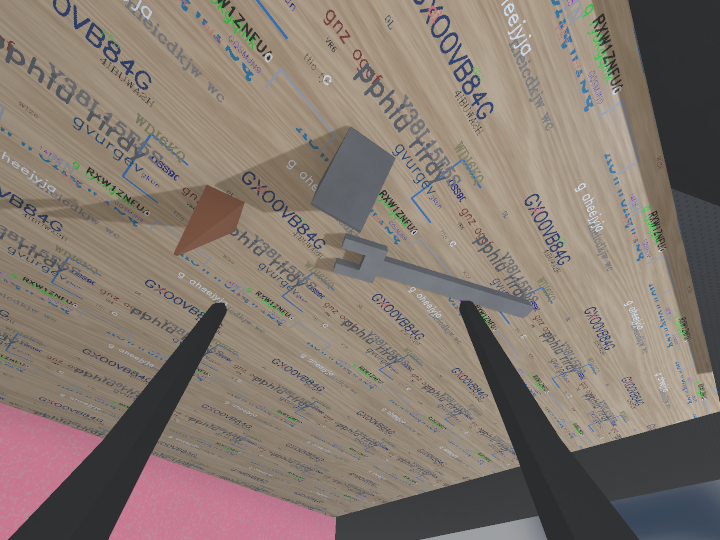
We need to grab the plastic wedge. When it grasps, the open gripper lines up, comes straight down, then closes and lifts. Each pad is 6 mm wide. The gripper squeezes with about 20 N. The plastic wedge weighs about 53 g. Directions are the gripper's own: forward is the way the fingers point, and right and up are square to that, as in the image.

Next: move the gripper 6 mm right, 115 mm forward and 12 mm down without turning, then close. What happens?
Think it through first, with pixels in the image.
Open fingertips: [292, 222] and [424, 220]
Their height above the table: 29 mm
Way in: clear.
The fingers overlap it by 17 mm from their tips.
They meet a corner or a slope.
That's too steep for friction to hold.
Answer: It slips out as the fingers close.

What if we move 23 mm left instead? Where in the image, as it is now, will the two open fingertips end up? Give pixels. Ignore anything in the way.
[176, 306] and [409, 304]

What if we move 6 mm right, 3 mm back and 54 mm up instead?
[194, 195] and [509, 190]

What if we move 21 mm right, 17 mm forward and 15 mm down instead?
[283, 305] and [484, 303]

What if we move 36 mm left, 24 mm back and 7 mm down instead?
[120, 359] and [386, 357]

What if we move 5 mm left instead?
[214, 306] and [448, 304]

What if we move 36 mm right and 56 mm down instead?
[315, 377] and [504, 376]

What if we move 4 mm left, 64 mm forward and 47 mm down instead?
[272, 294] and [418, 293]

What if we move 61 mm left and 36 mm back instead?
[20, 374] and [318, 372]
